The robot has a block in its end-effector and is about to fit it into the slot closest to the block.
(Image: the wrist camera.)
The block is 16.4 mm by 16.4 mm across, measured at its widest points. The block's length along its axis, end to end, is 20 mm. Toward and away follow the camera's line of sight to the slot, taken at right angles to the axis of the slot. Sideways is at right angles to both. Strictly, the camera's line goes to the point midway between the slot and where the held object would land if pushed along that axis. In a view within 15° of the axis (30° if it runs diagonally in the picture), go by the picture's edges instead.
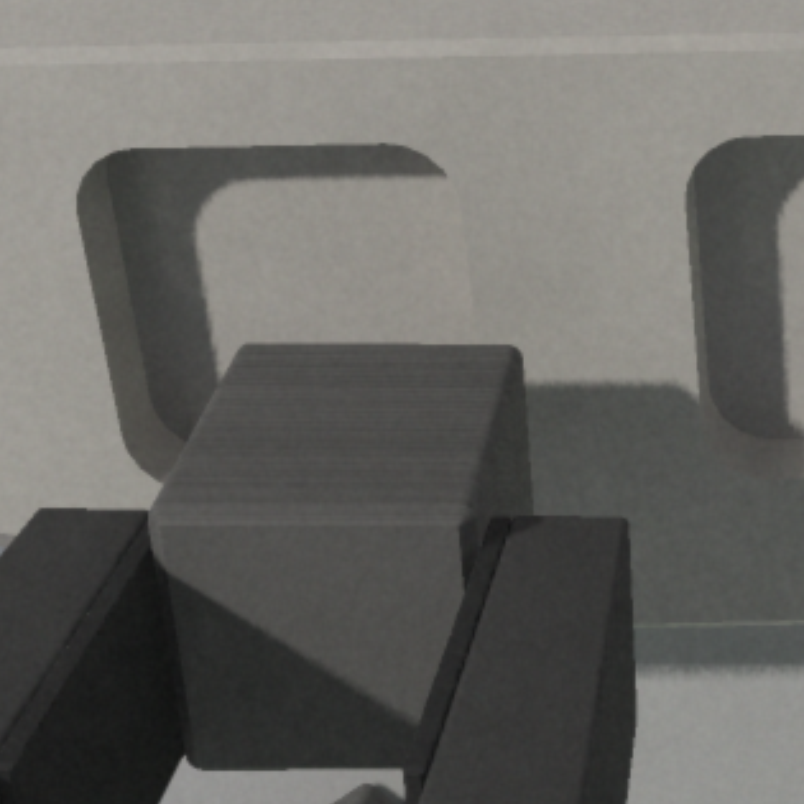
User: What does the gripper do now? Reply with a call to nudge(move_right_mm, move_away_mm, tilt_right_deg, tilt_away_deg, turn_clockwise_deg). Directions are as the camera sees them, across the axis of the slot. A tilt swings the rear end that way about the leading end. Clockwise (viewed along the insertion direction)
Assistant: nudge(-9.4, -0.6, -2, 0, -2)
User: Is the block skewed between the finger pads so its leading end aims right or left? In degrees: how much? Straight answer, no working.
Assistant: Left, 1.7 degrees
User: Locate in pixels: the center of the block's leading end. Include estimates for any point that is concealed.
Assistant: (394, 461)
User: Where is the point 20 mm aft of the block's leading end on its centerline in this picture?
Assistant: (325, 646)
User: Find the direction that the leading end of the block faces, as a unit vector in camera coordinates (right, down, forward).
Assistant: [-0.05, -0.46, 0.88]
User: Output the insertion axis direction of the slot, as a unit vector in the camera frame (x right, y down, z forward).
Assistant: [-0.02, -0.44, 0.90]
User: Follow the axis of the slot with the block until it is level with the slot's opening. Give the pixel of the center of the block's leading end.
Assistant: (421, 401)
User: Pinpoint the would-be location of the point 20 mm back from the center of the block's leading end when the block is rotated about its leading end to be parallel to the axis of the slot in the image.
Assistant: (313, 638)
